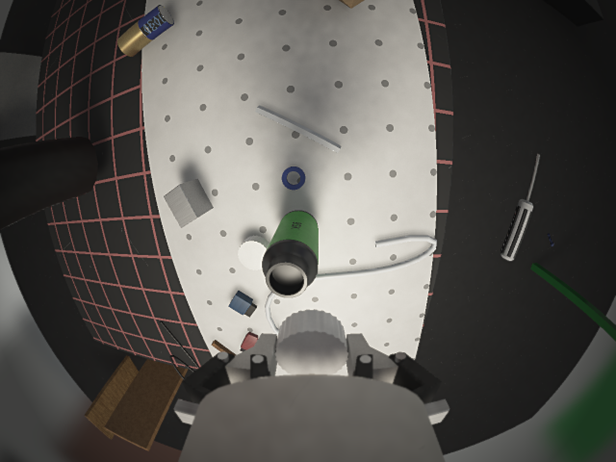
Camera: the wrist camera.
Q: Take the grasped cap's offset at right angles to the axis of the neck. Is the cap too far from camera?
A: Yes

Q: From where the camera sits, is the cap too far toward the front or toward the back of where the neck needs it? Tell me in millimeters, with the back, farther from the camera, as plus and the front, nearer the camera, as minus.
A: +5.2 mm

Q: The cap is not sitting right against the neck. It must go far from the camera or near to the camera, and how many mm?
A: Near to the camera, by 5.2 mm.

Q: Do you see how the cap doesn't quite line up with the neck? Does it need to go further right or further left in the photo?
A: It needs to go further left.
